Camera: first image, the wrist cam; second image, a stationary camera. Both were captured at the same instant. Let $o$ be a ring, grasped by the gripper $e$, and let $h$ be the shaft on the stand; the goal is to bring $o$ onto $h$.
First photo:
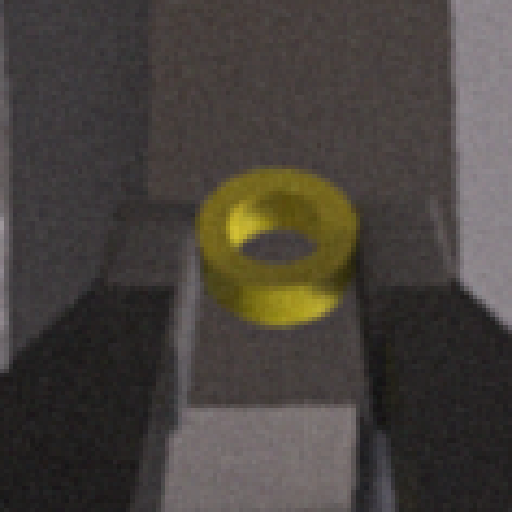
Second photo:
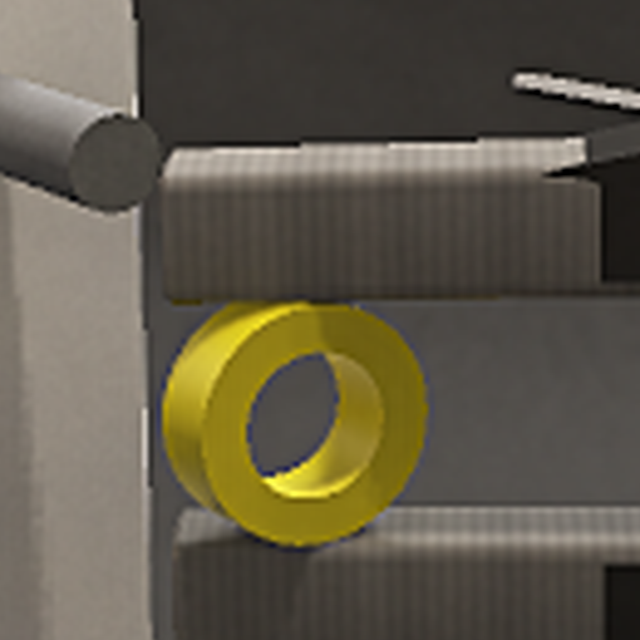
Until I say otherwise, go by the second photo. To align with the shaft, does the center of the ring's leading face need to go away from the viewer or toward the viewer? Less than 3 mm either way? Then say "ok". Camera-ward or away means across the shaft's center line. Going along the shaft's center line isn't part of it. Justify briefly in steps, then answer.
The second photo: leading end at (271, 406), shaft at (115, 163)
The first photo: leading end at (277, 264), shaft at (388, 403)
Let g be the gap along the axis, d the offset away from the second photo's camera, and s the offset downward in the second photo
s ≈ 11.8 mm
In the second photo it looks 15.6 mm out along the axis: 0.48 g + 0.88 d - 0.04 s = 15.6
In the first photo it looks 13.5 mm out along the axis: 0.58 g - 0.76 d + 0.29 s = 13.5
Solving: g = 24.1 mm, d = 5.1 mm
Final answer: toward

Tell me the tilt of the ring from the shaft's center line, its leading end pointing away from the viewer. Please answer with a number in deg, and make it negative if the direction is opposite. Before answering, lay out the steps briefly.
If it were straight, the ring would be seen about 32° from end-on
It's seen about 31° from end-on
Its rear end leans 32 - 31 = 1° toward the viewer, so its leading end points away from the viewer
Final answer: 1

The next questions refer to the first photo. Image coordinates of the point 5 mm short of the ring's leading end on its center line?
(277, 233)

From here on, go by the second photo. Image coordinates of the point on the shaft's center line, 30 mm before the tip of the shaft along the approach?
(322, 236)

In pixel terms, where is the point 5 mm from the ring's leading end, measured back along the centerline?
(307, 422)

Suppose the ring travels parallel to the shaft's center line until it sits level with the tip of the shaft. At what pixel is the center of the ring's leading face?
(110, 335)

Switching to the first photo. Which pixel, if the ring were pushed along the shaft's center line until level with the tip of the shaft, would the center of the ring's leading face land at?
(277, 398)
